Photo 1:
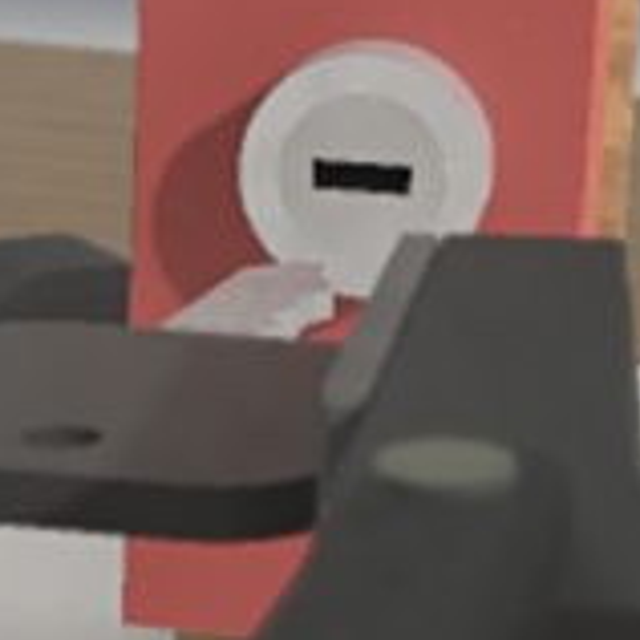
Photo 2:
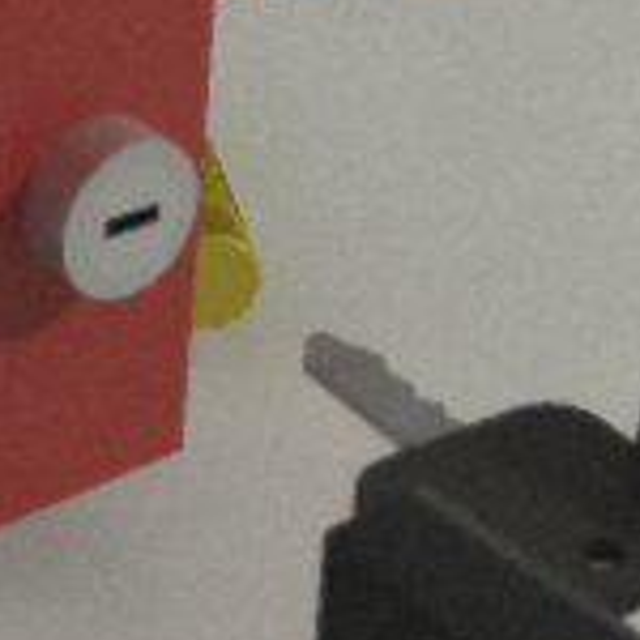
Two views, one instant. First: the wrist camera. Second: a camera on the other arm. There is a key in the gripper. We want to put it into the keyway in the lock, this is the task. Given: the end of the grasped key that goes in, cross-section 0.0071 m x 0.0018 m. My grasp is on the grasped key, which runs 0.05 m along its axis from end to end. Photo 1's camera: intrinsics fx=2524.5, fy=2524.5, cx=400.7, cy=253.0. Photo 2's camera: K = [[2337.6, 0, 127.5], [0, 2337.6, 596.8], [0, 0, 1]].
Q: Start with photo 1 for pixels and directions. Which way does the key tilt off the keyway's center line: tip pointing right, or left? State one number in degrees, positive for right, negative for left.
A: 6.8

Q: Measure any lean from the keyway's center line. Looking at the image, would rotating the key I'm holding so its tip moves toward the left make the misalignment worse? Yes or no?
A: No

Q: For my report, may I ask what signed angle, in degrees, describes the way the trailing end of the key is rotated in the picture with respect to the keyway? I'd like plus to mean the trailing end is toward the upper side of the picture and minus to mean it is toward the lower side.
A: +1.8°

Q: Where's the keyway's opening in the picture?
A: (362, 177)

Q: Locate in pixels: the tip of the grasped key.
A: (310, 276)

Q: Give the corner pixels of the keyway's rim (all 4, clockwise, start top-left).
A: (312, 157), (413, 165), (411, 196), (311, 189)

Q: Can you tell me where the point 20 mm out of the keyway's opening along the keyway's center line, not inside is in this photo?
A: (322, 236)

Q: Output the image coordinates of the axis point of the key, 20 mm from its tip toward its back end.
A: (215, 348)

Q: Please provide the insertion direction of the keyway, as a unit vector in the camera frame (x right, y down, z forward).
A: [0.12, -0.23, 0.97]

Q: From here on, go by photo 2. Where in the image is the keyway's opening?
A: (131, 221)

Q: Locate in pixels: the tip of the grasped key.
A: (315, 341)

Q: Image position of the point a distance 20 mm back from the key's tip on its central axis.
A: (435, 435)

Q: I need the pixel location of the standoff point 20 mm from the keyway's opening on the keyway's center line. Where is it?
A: (251, 299)

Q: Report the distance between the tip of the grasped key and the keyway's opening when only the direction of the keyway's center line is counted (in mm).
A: 29.3 mm

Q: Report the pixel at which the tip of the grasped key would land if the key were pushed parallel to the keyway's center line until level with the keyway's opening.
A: (135, 222)

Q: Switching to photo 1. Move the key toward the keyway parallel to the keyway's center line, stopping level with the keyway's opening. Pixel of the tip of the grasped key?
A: (369, 183)
